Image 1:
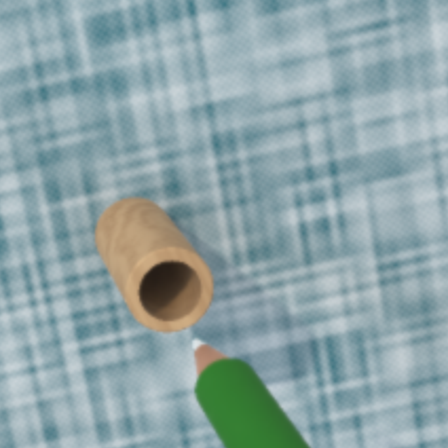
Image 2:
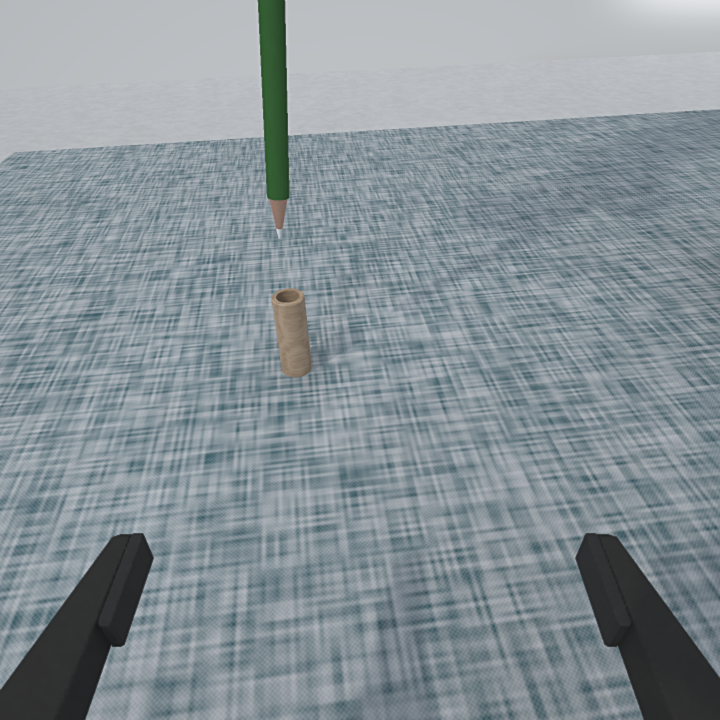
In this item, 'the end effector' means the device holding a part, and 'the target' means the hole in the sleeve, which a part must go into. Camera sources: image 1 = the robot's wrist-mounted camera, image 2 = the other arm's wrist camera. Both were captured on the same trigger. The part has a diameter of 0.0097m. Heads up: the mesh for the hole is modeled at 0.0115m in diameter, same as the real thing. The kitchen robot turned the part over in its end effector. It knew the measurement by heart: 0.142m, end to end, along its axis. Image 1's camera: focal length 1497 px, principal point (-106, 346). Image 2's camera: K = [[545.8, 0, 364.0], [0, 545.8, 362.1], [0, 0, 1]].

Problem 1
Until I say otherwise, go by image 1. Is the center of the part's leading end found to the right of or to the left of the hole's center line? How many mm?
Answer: Left, 1 mm
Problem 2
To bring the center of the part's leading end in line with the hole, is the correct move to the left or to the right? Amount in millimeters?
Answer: Right, 1 mm
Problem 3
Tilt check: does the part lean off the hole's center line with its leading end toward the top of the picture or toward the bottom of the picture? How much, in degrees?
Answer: Up, 4°
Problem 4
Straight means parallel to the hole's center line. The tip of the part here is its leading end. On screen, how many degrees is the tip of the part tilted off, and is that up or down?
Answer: 4°, up
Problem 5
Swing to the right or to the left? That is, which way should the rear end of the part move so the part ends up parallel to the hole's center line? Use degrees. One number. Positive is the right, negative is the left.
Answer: -3
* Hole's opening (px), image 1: (170, 290)
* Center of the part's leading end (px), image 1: (196, 341)
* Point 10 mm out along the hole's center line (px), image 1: (180, 306)
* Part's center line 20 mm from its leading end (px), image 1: (228, 390)
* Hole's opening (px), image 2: (287, 296)
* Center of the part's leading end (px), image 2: (279, 238)
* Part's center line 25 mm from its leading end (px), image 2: (277, 182)
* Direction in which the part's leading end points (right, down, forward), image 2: [-0.06, 0.81, 0.58]
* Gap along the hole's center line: 31 mm
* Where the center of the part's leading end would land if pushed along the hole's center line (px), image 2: (287, 297)
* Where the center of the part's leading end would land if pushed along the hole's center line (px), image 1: (163, 290)
